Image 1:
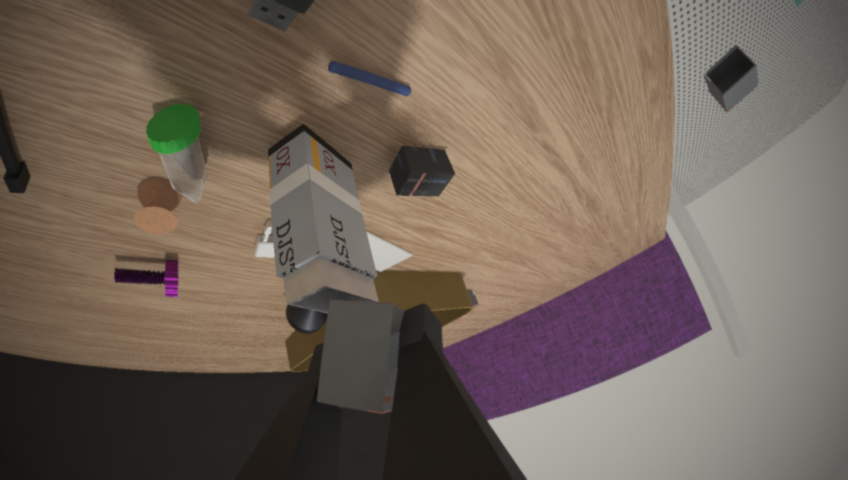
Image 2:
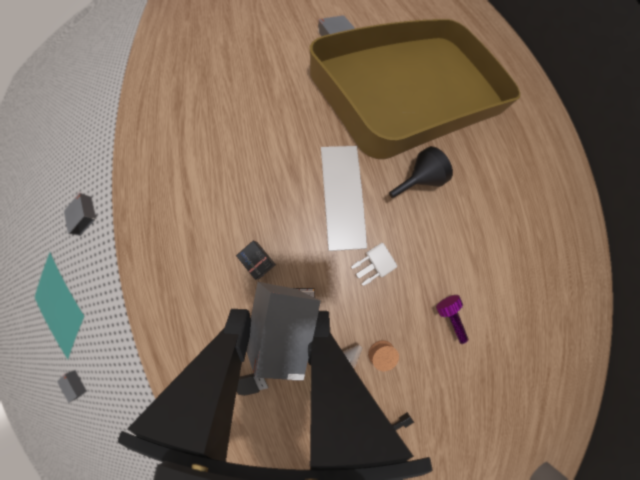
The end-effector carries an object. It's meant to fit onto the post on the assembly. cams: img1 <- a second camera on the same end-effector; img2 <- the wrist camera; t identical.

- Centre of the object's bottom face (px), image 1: [380, 311]
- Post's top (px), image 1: [335, 303]
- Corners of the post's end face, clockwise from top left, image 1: [286, 304], [325, 285], [378, 301], [343, 316]
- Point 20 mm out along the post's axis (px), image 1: [347, 356]
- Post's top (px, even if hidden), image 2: [295, 331]
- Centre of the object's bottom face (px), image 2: [270, 318]
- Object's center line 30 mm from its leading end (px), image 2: [285, 337]
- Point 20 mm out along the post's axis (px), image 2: [292, 341]
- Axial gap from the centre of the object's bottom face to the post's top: 6.7 mm
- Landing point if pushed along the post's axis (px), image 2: [272, 316]
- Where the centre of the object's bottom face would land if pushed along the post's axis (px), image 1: [375, 294]

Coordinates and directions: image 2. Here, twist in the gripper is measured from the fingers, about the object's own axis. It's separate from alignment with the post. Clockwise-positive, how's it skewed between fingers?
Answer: +13°

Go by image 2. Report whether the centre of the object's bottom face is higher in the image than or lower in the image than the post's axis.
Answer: Higher

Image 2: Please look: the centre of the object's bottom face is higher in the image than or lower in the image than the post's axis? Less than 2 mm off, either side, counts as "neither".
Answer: Higher

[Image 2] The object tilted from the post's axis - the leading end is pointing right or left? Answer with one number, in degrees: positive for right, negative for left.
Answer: -22

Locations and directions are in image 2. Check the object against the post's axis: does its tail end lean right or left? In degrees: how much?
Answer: Right, 22 deg

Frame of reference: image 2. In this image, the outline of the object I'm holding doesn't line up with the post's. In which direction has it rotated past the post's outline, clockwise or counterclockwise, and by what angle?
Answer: Clockwise, 12°.

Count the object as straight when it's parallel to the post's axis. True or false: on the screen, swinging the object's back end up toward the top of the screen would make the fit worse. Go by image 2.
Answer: False

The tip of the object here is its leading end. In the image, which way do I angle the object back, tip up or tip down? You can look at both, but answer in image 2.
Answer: Tip down

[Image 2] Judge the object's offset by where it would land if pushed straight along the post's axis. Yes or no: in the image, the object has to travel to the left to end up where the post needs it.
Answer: No

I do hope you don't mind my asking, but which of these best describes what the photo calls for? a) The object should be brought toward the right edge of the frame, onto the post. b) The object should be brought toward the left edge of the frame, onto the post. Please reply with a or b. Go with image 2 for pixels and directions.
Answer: a
